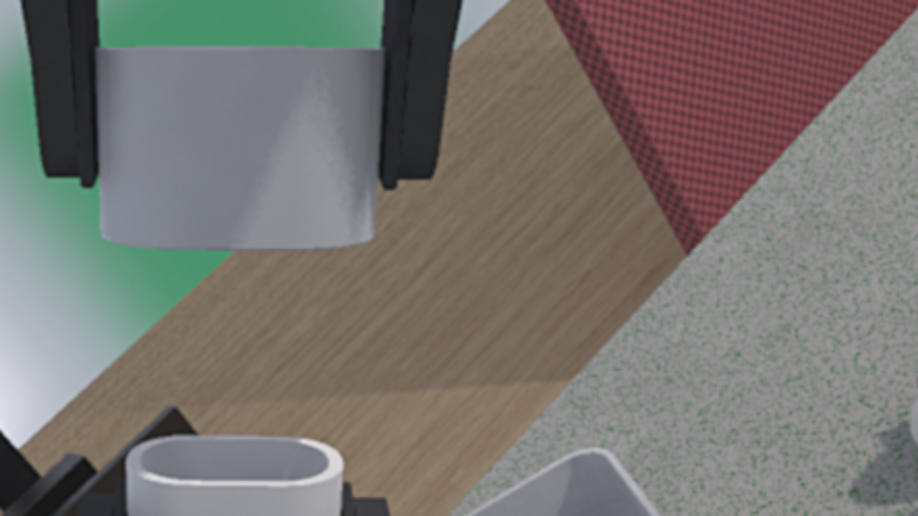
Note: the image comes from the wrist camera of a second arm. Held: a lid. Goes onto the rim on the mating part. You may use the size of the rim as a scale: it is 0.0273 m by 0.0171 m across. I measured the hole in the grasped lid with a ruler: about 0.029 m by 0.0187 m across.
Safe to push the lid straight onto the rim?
Yes. It's lined up and straight, so slide it straight on.
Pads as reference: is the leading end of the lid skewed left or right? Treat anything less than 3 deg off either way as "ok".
ok
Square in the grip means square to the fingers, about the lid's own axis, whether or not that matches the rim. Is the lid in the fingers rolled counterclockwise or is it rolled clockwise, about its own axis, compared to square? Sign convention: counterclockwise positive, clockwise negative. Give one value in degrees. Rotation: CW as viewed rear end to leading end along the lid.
0
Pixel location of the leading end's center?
x=237, y=233
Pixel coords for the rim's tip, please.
x=234, y=459
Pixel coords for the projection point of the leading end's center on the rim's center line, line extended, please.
x=237, y=233
